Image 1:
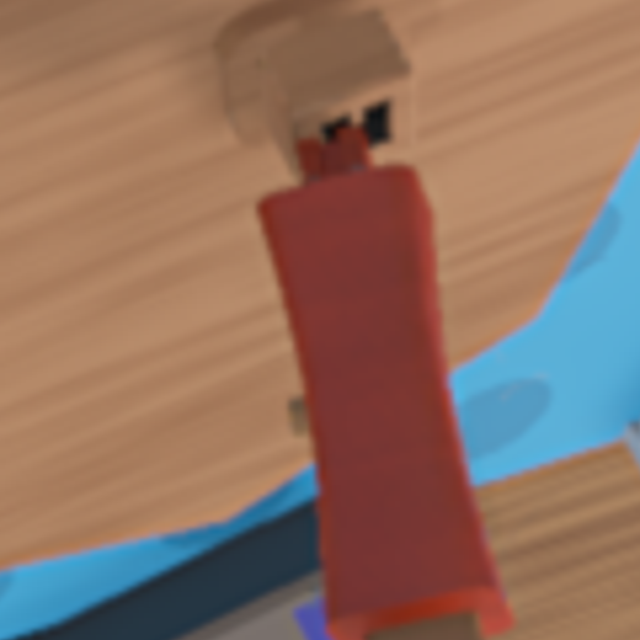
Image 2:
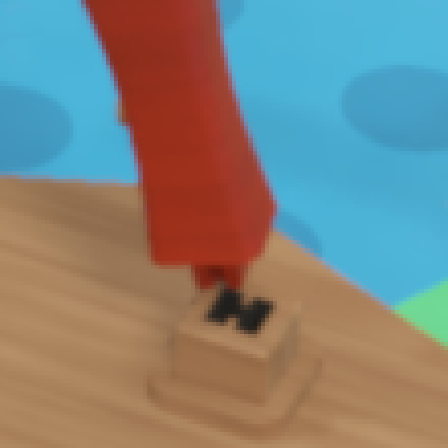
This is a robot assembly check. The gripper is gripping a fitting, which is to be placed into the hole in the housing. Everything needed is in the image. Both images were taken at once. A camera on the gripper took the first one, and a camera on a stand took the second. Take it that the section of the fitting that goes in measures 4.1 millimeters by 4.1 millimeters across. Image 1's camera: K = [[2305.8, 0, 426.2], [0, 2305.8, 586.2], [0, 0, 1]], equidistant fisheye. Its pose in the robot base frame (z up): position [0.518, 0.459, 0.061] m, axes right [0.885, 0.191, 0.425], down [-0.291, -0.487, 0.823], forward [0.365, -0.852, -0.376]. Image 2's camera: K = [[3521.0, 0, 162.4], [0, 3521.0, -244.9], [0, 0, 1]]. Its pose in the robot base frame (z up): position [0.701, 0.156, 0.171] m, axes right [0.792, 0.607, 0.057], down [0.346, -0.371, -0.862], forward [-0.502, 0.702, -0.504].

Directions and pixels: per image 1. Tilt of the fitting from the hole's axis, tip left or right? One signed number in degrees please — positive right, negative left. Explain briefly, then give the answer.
Tip at (334, 147)
30 mm back along its center line: (416, 599)
If it were straight, that would be at (552, 543)
The difference has a component of 146.6 px left
At about 17.74 px/mm, that's 146.6 / 17.74 = 8.3 mm
Its rear end leans asin(8.3 / 30) = 16° that way, so its tip points right
Answer: 16
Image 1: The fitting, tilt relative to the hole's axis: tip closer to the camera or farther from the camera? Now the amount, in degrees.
1° closer
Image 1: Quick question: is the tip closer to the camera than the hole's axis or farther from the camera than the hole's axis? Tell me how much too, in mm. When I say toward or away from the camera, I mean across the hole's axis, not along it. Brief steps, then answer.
Image 1: tip at (334, 147), hole at (357, 132)
Image 2: tip at (225, 274), hole at (239, 311)
Let g be the gap along the axis, d the offset away from image 1's camera, and s the offset to the right in image 1
s ≈ -1.7 mm
In image 1 it looks 0.1 mm out along the axis: 0.84 g + 0.54 d = 0.1
In image 2 it looks 2.9 mm out along the axis: 0.78 g - 0.63 d - 0.07 s = 2.9
Solving: g = 1.6 mm, d = -2.4 mm
Answer: 2.4 mm closer
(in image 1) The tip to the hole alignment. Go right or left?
right
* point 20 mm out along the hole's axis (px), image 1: (497, 381)
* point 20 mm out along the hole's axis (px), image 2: (256, 118)
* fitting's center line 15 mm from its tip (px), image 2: (187, 130)
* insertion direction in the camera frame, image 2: [-0.06, 0.86, 0.50]
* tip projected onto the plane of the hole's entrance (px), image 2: (224, 290)
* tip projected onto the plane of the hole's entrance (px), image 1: (323, 127)
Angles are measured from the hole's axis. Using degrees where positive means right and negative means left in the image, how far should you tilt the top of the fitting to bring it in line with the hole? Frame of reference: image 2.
16°
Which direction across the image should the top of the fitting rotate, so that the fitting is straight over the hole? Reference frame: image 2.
Right
